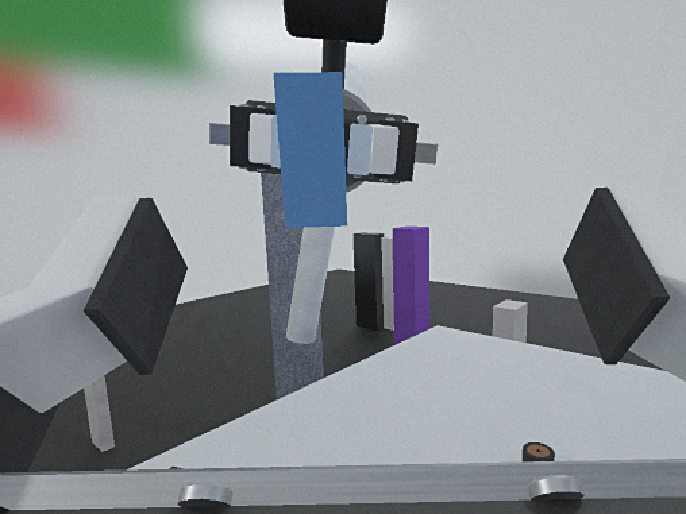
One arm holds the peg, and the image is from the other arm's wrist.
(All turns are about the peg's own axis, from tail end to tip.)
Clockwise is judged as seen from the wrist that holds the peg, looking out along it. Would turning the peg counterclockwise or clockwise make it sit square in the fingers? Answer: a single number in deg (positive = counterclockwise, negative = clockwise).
6
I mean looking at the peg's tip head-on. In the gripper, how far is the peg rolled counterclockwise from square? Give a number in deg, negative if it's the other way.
6
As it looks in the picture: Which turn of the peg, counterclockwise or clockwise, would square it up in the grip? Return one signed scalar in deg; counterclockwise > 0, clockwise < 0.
-6
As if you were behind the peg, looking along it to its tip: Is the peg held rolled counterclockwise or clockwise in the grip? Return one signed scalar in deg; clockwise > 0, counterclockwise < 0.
6
